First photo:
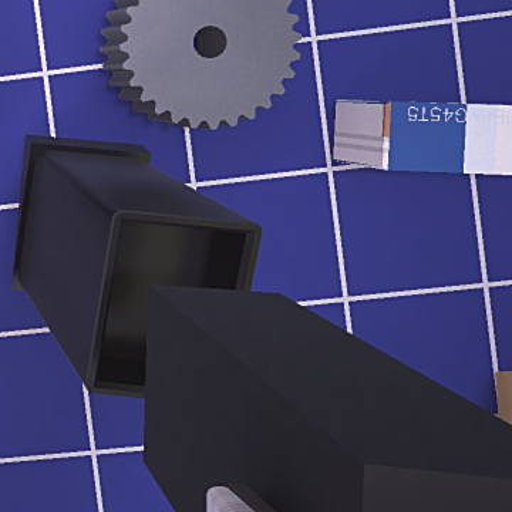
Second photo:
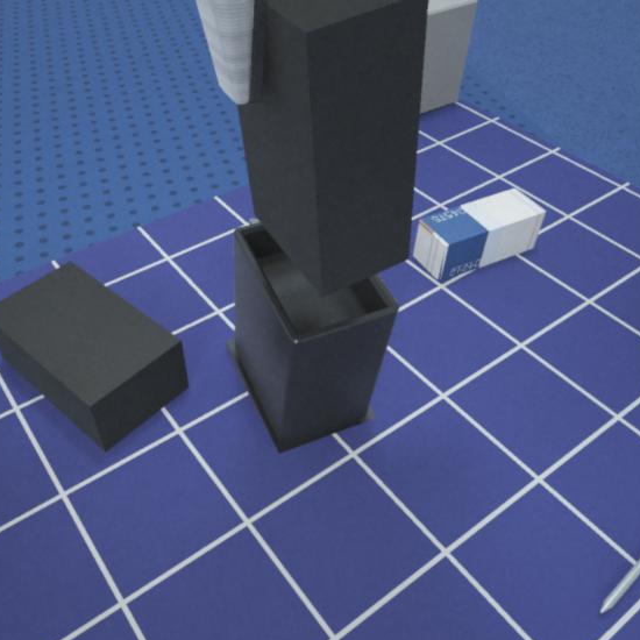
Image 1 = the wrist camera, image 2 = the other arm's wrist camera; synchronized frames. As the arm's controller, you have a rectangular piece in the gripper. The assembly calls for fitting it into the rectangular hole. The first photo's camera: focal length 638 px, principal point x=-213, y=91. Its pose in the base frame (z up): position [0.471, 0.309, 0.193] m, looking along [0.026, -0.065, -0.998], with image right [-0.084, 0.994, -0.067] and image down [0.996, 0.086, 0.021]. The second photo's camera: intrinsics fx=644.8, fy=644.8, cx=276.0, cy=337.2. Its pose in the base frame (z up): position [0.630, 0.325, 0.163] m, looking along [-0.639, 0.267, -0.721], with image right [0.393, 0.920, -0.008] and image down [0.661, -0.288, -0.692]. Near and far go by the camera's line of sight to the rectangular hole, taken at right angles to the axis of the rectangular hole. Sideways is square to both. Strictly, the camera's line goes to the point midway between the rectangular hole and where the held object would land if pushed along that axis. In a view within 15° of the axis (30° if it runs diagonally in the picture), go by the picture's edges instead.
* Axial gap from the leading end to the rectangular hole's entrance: 15.9 mm
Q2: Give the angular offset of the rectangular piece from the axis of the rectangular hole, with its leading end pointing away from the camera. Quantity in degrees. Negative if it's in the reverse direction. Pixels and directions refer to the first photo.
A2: 9
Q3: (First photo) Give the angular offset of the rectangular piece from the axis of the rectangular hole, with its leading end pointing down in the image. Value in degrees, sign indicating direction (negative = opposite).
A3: 1
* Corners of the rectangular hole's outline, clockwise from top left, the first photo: x=125, y=223, x=249, y=235, x=217, y=397, x=98, y=383
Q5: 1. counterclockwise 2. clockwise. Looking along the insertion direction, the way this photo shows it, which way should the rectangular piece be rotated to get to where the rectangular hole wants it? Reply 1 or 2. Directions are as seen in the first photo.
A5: 2
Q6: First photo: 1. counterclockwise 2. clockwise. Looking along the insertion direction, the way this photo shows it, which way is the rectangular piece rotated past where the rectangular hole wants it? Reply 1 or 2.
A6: 1
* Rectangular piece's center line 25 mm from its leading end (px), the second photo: x=322, y=143
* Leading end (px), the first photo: x=209, y=378
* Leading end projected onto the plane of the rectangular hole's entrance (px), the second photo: x=320, y=281
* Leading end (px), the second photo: x=327, y=236
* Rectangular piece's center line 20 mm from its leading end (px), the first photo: x=271, y=438
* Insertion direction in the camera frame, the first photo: [0.08, -0.15, 0.99]
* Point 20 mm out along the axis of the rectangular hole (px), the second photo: x=320, y=208
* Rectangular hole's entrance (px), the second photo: x=313, y=267
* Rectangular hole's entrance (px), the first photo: x=172, y=311
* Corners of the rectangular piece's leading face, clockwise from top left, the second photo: x=254, y=215, x=331, y=183, x=408, y=259, x=322, y=298
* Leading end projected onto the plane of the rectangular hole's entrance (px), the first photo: x=166, y=334
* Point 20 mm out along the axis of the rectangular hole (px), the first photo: x=229, y=366
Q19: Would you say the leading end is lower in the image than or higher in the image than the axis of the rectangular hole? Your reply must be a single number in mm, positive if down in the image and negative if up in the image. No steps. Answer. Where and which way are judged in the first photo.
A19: 4.1
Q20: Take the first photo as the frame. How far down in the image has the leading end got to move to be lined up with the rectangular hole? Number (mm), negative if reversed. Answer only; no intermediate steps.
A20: -4.1
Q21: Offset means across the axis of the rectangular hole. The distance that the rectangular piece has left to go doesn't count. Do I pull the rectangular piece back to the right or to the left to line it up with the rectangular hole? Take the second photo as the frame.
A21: left
